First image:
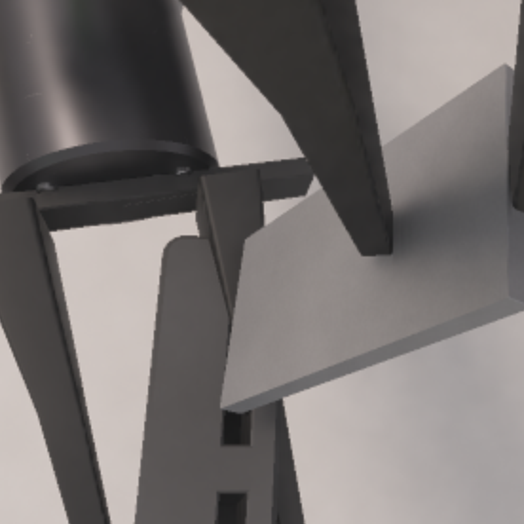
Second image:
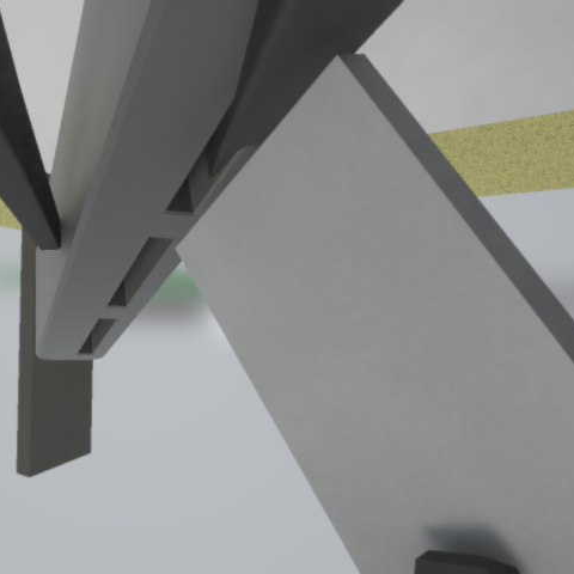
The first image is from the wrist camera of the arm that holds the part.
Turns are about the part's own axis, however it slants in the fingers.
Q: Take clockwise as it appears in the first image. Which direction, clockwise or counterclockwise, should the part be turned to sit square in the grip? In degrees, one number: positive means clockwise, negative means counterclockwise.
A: -5
